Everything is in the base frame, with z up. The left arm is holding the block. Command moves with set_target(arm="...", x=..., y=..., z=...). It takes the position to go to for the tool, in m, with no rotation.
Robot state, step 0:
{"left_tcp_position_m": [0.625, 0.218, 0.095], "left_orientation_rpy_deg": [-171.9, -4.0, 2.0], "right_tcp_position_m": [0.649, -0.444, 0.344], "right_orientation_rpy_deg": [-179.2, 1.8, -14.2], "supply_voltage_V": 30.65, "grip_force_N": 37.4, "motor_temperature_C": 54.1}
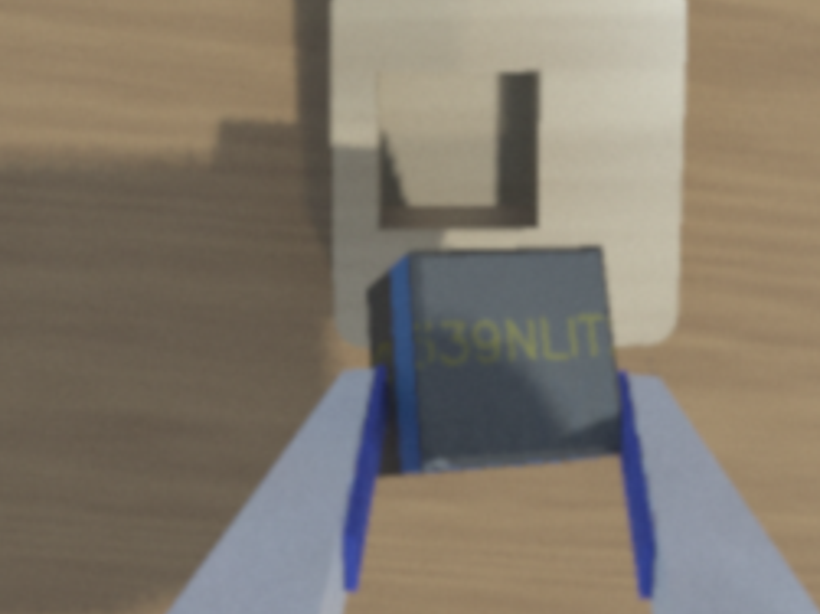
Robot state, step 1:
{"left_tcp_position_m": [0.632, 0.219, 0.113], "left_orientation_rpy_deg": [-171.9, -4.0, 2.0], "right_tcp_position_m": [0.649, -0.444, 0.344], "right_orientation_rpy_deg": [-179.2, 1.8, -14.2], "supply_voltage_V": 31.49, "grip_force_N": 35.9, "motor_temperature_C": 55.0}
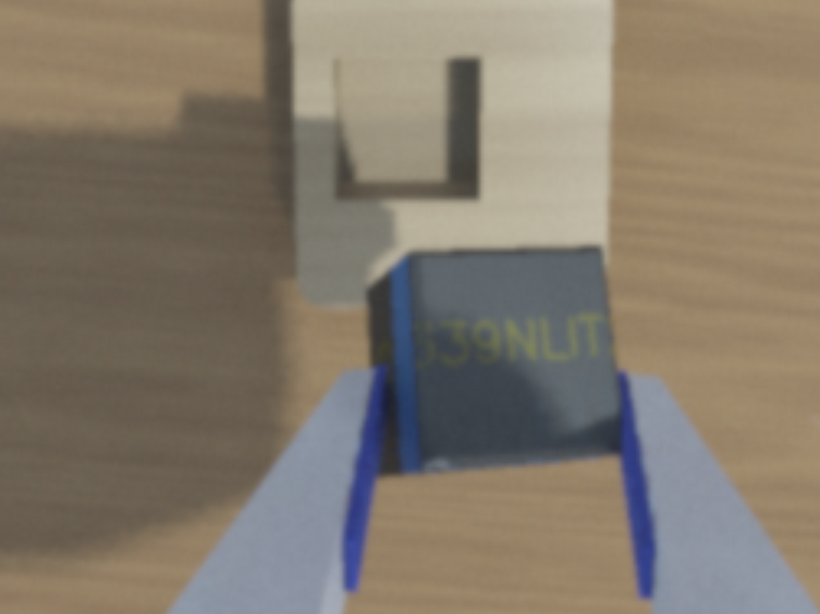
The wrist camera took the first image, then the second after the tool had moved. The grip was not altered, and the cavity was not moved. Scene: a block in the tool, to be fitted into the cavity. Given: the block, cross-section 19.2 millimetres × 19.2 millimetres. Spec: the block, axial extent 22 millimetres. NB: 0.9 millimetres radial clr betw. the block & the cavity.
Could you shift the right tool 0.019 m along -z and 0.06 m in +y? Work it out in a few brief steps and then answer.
Now at [0.649, -0.444, 0.344]
Move by [0.000, 0.060, -0.019]
x: 0.649 + 0.000 = 0.649
y: -0.444 + 0.060 = -0.384
z: 0.344 - 0.019 = 0.325
Answer: set_target(arm="right", x=0.649, y=-0.384, z=0.325)
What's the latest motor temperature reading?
55.0 C
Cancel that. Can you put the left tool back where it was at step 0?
set_target(arm="left", x=0.625, y=0.218, z=0.095)
